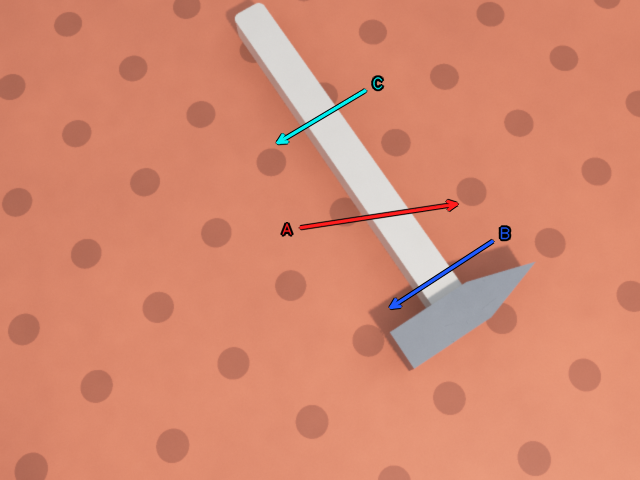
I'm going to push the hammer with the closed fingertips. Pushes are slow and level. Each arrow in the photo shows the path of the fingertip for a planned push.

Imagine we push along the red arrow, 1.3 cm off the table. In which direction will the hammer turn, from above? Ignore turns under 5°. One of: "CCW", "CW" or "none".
CW

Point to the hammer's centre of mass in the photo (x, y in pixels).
[436, 292]
